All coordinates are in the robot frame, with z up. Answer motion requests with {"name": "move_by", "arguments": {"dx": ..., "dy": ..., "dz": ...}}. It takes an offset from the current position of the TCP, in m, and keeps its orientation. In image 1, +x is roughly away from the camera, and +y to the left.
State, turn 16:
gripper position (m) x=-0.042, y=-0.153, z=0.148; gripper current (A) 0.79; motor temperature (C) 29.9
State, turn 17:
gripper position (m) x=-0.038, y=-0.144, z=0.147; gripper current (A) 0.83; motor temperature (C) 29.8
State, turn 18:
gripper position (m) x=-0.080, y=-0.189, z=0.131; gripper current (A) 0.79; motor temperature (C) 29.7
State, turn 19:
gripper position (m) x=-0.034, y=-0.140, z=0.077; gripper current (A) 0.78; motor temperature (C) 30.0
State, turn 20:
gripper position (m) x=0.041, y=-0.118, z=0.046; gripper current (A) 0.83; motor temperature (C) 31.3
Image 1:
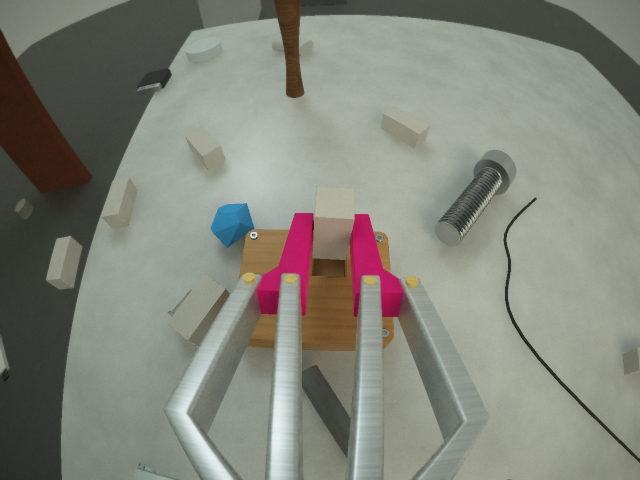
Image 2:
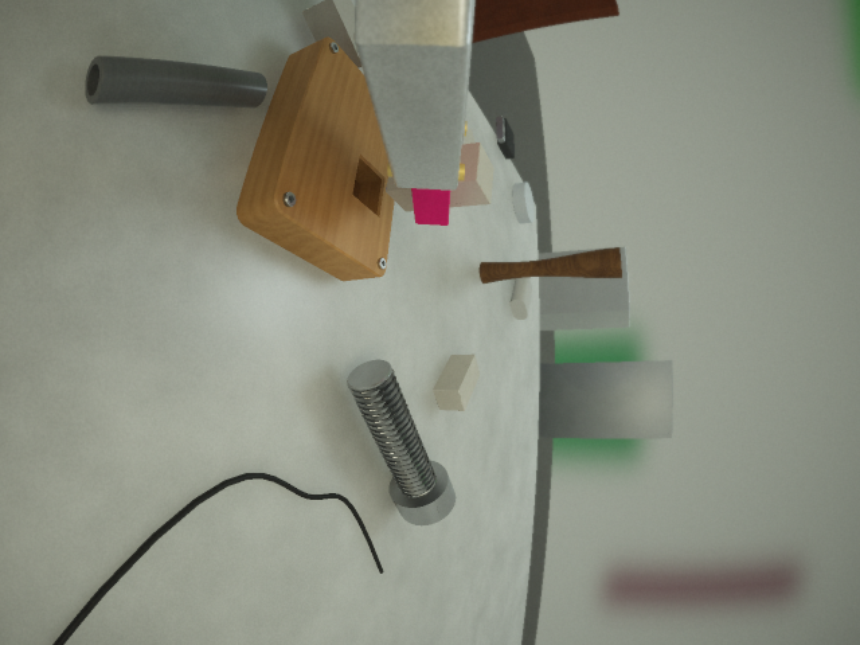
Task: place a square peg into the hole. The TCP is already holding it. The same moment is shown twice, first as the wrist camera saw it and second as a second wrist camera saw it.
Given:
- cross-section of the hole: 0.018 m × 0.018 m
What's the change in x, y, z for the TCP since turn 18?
x=0.121, y=0.071, z=-0.085
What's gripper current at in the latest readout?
0.83 A
